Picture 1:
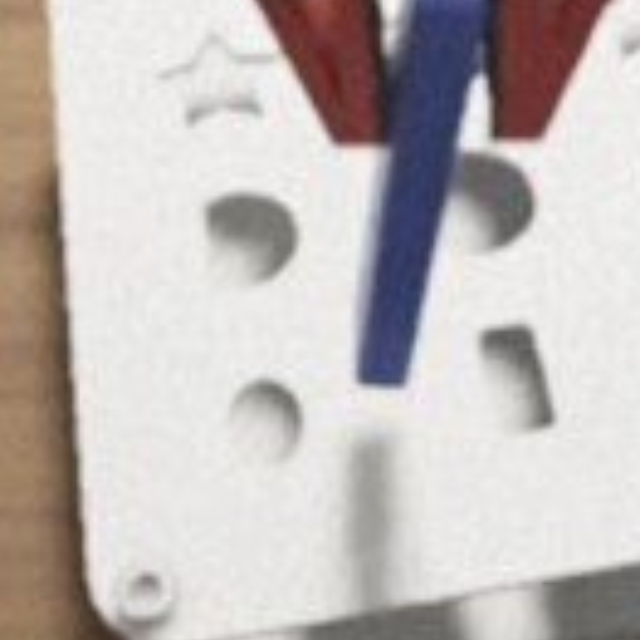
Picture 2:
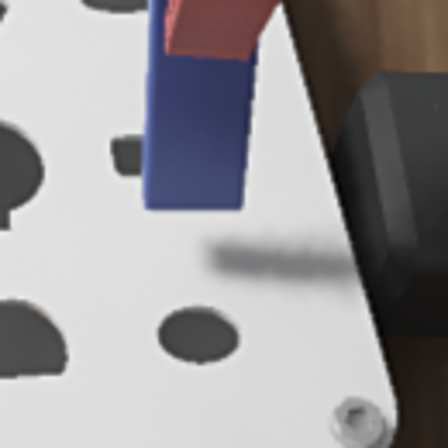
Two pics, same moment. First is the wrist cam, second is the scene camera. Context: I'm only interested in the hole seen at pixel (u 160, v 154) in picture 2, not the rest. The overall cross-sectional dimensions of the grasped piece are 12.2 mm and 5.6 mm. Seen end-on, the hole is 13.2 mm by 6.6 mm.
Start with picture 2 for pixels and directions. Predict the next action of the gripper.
Swing the grasped piece's top 8° right and 7° toward the camera, pivoting on its lower end. Twist it 9° counterclockwise, as seen from its top. Move the grasped piece 5.3 mm left and 12.7 mm away from the camera. Then guide it straight in.
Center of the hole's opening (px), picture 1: [516, 377]
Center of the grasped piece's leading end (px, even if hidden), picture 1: [380, 343]
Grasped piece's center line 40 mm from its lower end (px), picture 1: [435, 35]
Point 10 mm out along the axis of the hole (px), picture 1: [518, 328]
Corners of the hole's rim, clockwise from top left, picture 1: [472, 329], [533, 318], [561, 428], [498, 439]
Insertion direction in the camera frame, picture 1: [0.02, 0.54, 0.84]
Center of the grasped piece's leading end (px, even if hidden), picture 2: [192, 198]
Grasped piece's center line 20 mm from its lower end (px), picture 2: [199, 83]
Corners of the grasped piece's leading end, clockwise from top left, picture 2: [148, 186], [234, 187], [236, 211], [149, 210]
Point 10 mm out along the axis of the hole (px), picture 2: [171, 111]
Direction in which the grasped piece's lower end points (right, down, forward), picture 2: [0.05, 0.75, 0.66]
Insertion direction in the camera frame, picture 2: [-0.05, 0.63, 0.77]
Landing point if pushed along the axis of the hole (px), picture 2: [178, 245]
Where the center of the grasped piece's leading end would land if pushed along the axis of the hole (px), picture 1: [385, 398]
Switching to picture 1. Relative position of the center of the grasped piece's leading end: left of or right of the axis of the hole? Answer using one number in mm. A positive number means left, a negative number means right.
13.6
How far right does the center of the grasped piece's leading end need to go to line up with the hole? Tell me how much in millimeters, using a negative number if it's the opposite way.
13.6
